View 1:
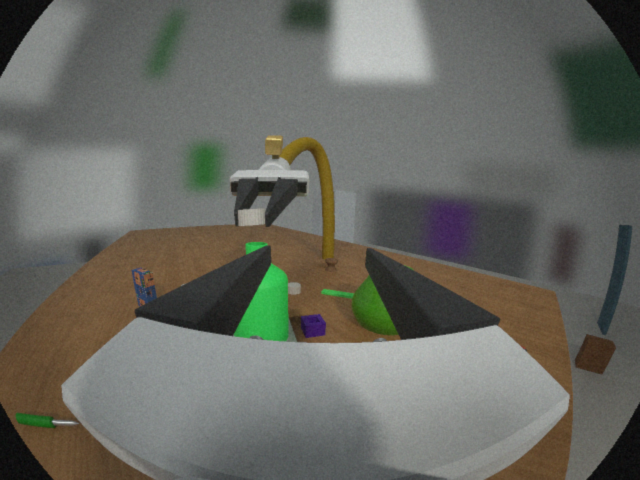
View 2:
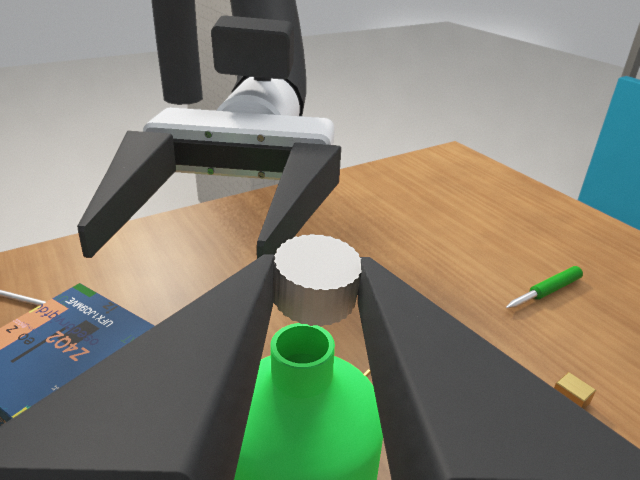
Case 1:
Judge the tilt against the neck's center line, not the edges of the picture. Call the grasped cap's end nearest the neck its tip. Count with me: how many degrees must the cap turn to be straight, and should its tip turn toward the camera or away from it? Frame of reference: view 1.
4 degrees, away from the camera.

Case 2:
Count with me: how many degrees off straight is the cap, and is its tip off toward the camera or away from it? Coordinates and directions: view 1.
4 degrees, toward the camera.

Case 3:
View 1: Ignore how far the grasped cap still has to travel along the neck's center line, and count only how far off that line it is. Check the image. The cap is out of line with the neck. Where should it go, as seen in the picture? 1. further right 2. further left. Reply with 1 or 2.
1

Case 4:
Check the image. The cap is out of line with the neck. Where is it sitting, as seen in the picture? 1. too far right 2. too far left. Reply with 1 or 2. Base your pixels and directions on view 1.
2

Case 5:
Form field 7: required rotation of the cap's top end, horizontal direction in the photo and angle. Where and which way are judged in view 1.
Right, 4°

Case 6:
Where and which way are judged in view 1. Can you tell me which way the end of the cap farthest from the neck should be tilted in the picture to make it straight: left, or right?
Right

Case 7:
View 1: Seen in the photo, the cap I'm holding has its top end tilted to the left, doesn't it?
Yes

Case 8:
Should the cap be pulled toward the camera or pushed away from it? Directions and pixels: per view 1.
pushed
